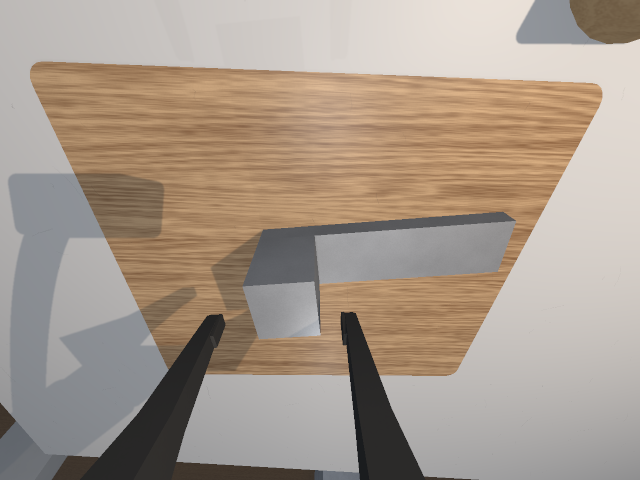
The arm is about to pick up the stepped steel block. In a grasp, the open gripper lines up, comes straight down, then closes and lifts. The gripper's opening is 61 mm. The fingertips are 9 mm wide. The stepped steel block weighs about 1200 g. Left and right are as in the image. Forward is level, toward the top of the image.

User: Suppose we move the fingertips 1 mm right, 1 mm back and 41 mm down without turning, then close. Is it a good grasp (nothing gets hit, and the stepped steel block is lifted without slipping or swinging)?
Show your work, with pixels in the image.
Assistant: Open fingertips: (244, 271) and (336, 269)
Their height above the table: 22 mm
Way in: clear.
The fingers overlap it by 36 mm from their tips.
Width at the pads: 36 mm
Once gripped, the pads press on it head-on.
Weight: about 1200 g
Center of mass: (345, 264), 36 mm horizontally from the middle of where it's gripped
The pads can hold that.
Answer: Yes.
